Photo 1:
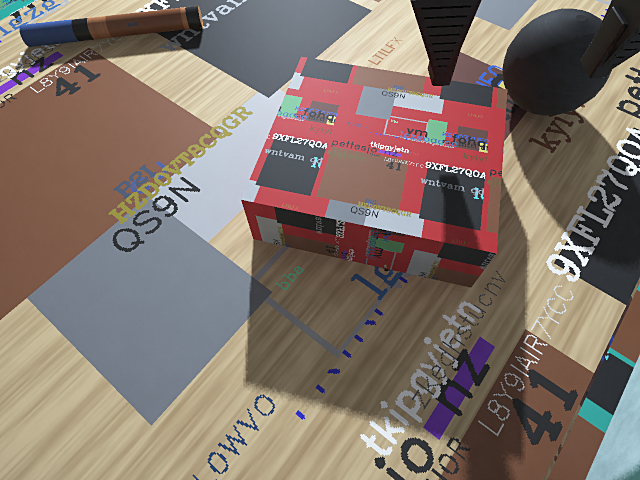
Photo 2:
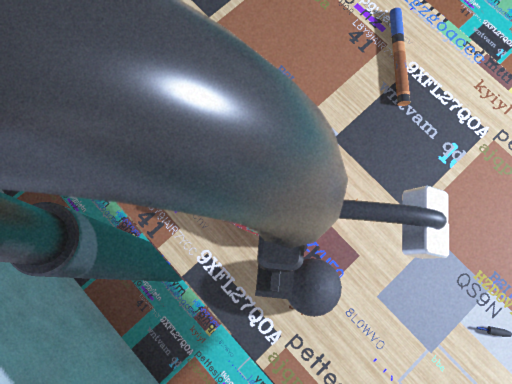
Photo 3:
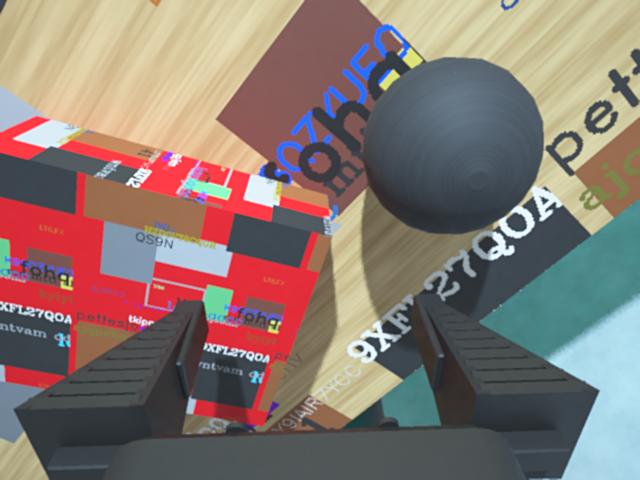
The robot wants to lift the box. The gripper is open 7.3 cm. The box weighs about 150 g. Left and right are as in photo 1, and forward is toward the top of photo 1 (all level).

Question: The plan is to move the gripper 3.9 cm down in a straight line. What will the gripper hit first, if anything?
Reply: The box
